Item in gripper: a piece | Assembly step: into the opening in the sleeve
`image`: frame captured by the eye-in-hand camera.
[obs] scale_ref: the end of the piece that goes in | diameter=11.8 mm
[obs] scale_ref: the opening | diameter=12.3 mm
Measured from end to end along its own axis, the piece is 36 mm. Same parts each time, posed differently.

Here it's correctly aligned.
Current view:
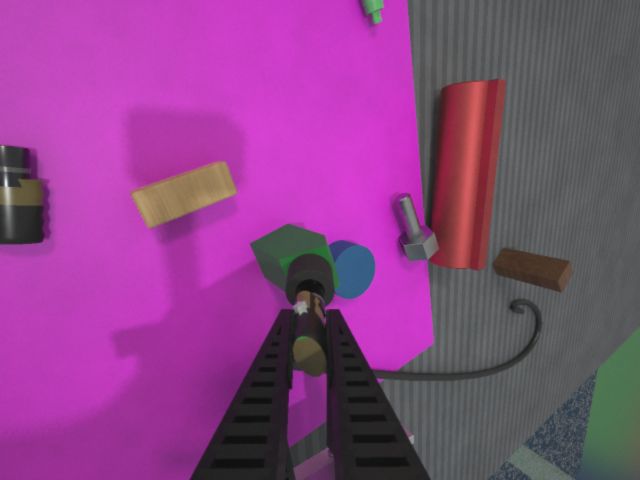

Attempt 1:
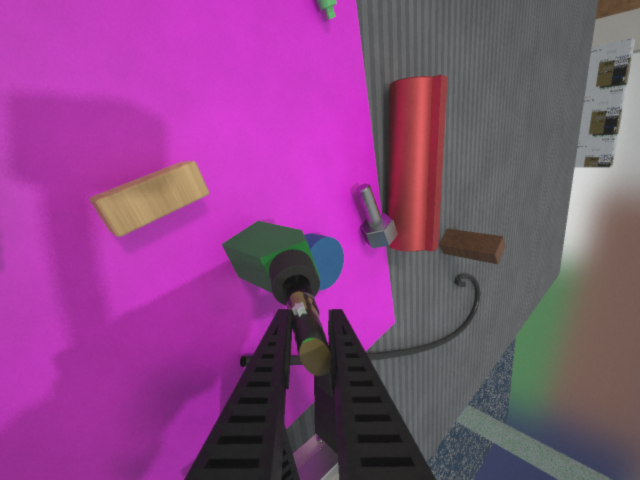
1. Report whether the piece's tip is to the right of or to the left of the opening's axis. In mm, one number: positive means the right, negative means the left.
0.0

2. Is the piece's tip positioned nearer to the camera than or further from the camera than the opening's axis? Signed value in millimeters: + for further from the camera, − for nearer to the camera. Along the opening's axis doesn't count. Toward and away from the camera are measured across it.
0.0

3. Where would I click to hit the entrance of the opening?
(296, 287)

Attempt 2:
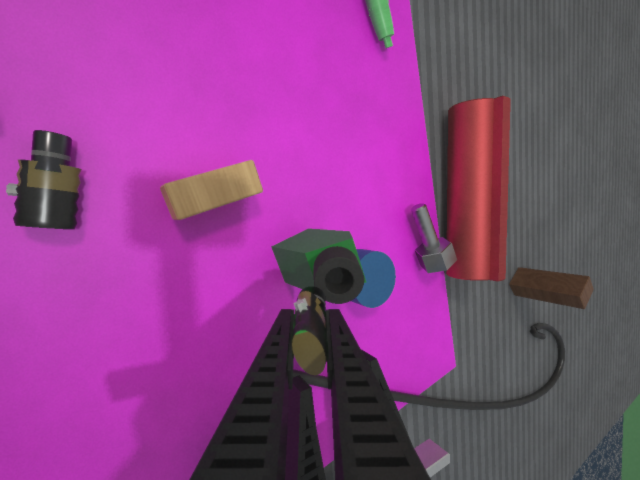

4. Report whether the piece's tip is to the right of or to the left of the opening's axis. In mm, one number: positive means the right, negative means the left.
-12.4

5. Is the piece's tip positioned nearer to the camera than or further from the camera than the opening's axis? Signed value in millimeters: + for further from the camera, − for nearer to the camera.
6.2

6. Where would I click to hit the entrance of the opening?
(339, 281)

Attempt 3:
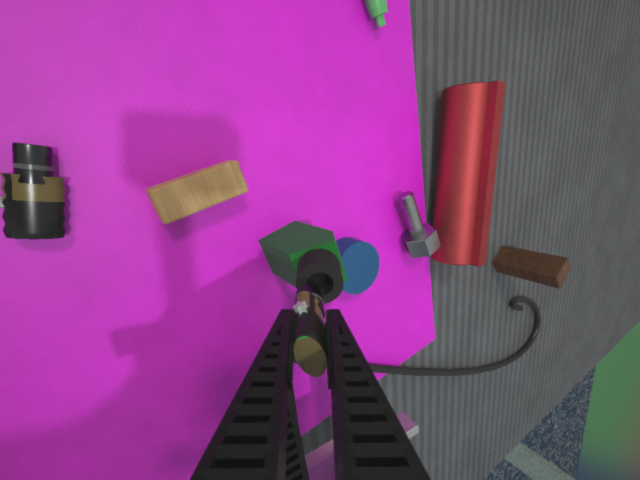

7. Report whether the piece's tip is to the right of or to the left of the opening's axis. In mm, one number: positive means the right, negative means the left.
-4.8

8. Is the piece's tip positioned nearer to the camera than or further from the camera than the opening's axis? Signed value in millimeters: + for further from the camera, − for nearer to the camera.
-0.4

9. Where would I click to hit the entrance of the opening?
(319, 285)
